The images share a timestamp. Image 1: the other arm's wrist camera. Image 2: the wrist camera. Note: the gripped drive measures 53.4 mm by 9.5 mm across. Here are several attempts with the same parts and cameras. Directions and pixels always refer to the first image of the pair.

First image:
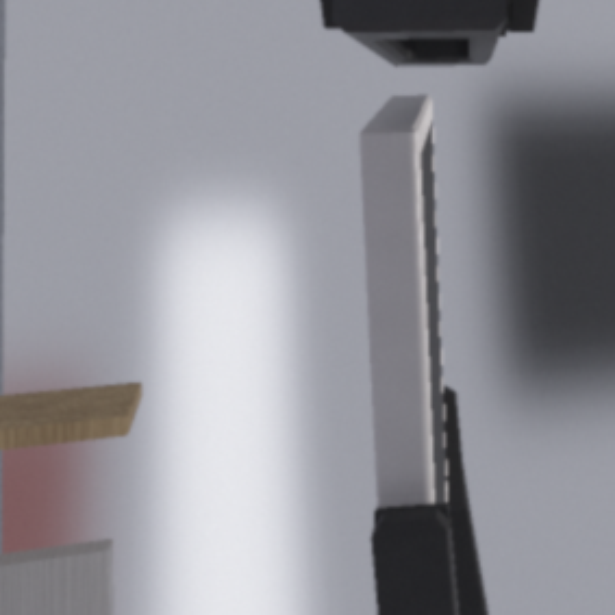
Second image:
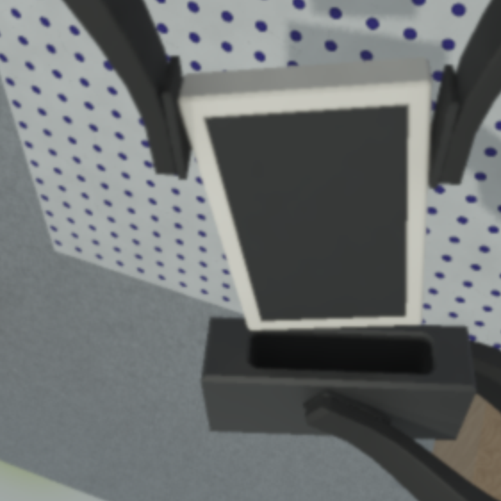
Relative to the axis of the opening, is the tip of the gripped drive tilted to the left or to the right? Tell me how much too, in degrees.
1 degree left

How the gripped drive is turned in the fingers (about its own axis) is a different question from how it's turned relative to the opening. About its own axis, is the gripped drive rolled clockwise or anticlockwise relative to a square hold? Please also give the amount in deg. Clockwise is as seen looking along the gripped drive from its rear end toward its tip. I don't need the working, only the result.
0 degrees

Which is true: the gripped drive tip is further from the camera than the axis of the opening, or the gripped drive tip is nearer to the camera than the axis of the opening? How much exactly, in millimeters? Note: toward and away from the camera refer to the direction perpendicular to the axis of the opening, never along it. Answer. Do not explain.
3 mm further

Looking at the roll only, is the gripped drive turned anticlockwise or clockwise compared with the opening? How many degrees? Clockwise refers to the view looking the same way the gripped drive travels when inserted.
0 degrees

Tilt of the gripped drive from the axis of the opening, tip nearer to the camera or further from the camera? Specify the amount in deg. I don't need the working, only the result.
7 degrees nearer

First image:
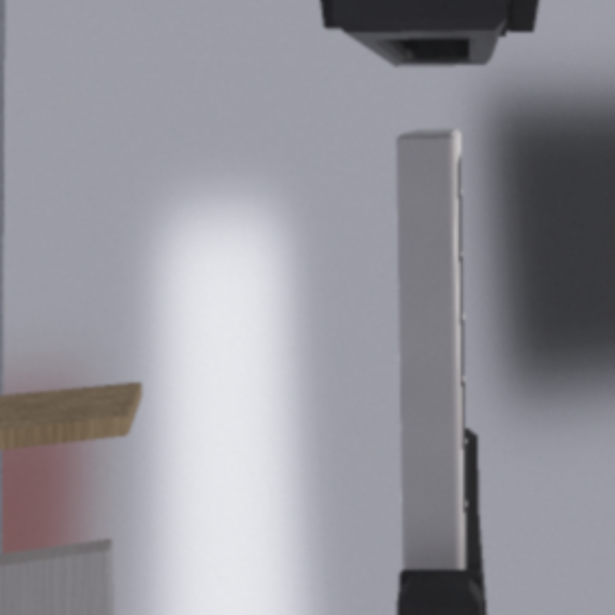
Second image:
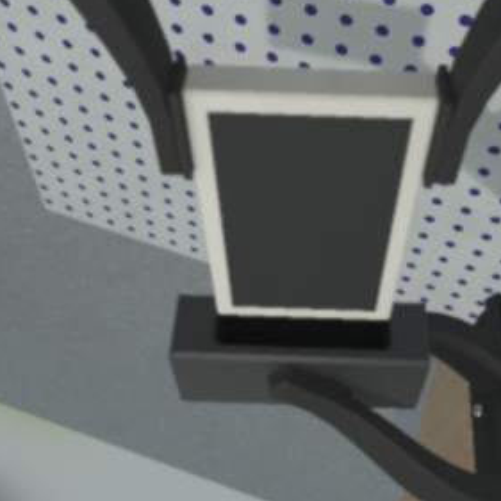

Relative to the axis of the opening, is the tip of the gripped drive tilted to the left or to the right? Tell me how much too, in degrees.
0 degrees

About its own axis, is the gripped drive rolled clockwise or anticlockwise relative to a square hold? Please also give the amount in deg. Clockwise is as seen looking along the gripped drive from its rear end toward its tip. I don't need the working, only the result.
0 degrees

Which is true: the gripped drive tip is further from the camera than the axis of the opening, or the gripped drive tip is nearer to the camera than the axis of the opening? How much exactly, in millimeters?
0 mm

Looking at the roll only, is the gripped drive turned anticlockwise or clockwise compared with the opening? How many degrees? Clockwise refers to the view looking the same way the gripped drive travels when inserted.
0 degrees

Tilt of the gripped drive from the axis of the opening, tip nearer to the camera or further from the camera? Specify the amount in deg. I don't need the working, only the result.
0 degrees
